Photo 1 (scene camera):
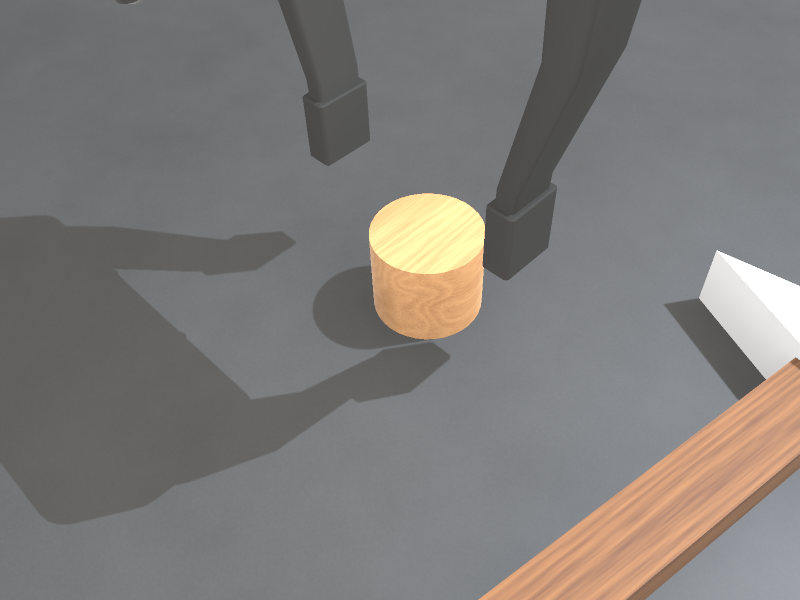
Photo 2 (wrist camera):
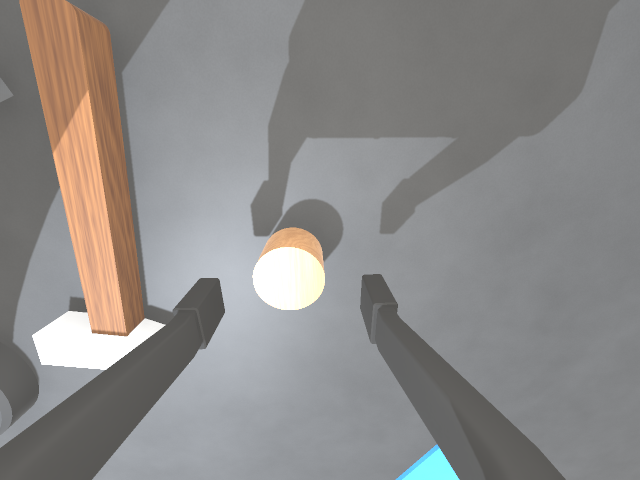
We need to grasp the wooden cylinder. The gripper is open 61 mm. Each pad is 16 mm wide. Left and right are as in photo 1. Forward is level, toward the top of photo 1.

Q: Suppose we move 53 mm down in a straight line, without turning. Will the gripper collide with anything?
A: Yes
